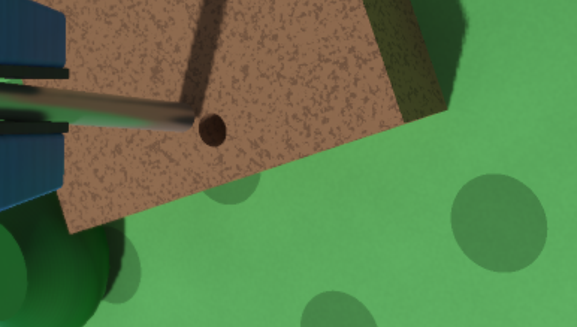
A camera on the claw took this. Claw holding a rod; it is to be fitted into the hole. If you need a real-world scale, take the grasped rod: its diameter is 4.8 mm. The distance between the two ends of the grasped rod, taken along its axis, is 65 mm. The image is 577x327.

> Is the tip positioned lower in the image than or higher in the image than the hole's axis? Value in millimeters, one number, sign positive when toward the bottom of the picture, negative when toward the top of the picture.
-3.1
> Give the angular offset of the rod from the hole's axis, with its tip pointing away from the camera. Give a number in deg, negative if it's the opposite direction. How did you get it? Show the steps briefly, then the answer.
Tip at [181, 117]
30 mm back along its center line: [77, 108]
If it were straight, that would be at [52, 145]
The difference has a component of 28.5 px nearer to the camera
At about 5.27 px/mm, that's 28.5 / 5.27 = 5.4 mm
Its back end leans asin(5.4 / 30) = 10° that way, so its tip points further from the camera
Answer: 10
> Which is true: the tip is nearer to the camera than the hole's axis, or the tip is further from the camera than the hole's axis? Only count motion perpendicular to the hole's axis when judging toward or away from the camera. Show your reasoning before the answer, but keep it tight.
Tip at [181, 117], hole at [212, 130]
Gap along the axis ≈ 1.9 mm
Pushed straight in, it lands at [188, 115]
Its miss has a component of 19.7 px further from the camera
Scale that way ≈ 4.98 px/mm
Offset = 19.7 / 4.98 = 4.0 mm
Answer: Further
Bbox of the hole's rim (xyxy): [198, 113, 226, 146]
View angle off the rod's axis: 29°
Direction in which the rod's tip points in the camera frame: [0.47, 0.06, 0.88]
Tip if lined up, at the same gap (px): [205, 131]
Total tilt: 13°
